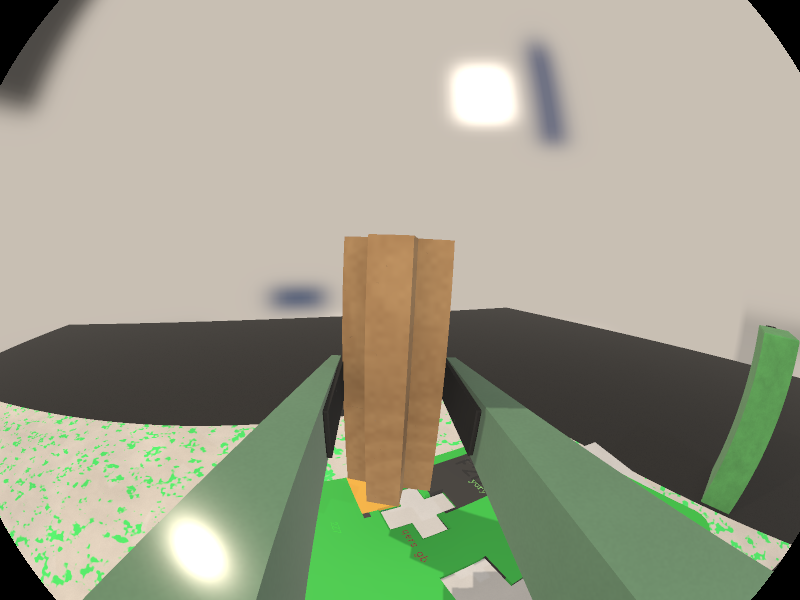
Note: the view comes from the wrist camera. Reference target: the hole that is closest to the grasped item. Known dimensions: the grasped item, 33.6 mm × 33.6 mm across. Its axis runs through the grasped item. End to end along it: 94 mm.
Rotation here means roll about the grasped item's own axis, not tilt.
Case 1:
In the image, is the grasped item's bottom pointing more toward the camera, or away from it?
Away

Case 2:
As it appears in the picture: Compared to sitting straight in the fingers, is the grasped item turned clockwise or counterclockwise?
Clockwise
